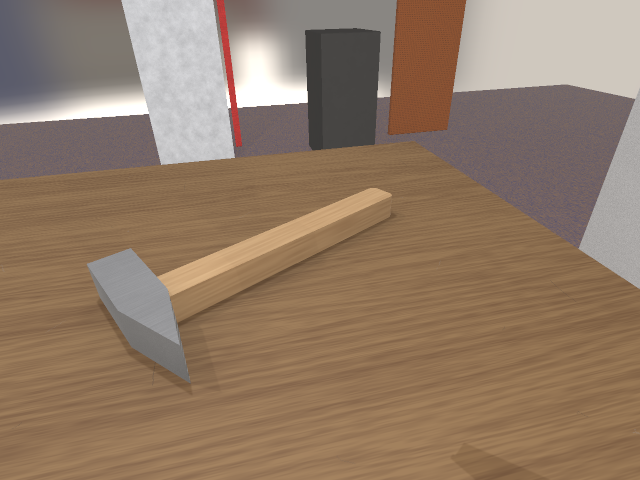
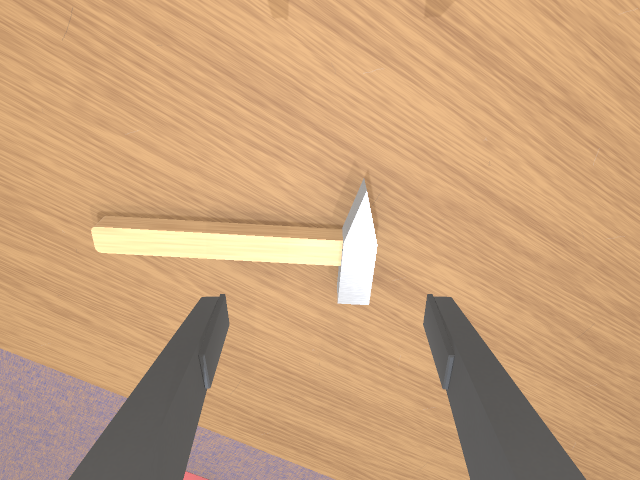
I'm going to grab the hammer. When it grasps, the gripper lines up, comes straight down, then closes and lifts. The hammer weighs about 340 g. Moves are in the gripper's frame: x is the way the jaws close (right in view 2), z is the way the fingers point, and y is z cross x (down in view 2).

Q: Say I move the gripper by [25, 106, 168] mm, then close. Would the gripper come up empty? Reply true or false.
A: false

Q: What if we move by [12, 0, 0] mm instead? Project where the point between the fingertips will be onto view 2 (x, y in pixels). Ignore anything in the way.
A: [367, 309]

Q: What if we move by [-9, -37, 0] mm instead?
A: [289, 186]

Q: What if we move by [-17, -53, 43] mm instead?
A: [269, 89]

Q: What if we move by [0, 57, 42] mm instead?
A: [326, 354]
